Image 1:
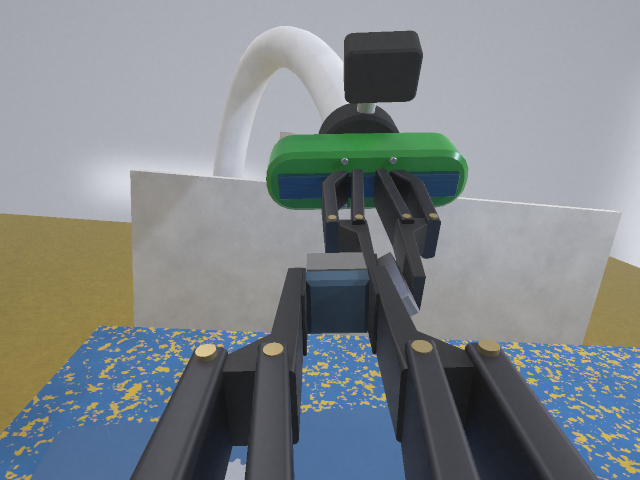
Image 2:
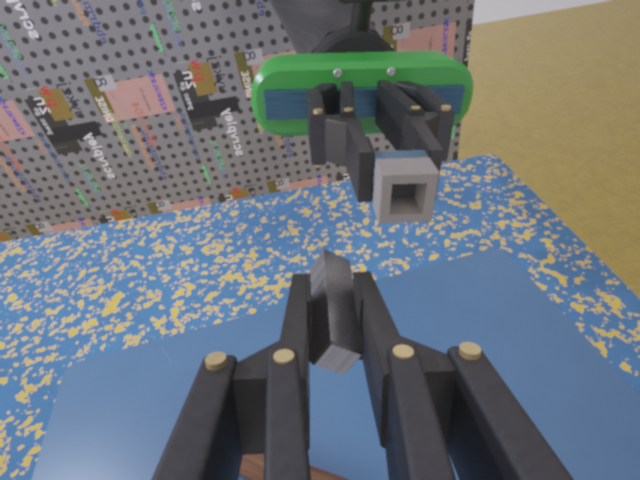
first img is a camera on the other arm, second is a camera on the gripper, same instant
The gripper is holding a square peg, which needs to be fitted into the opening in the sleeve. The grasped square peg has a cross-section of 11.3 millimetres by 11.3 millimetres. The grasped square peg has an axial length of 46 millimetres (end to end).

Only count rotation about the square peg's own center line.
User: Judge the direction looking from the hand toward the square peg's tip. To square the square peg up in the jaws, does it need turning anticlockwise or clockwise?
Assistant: anticlockwise
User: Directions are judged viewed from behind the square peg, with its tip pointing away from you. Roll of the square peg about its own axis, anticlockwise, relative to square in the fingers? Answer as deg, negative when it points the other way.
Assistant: -30
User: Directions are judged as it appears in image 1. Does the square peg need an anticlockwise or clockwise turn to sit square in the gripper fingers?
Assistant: clockwise
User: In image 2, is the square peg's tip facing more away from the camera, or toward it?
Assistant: away
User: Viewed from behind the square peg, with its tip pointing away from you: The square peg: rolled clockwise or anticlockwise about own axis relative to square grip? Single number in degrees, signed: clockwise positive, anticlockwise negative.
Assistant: 30
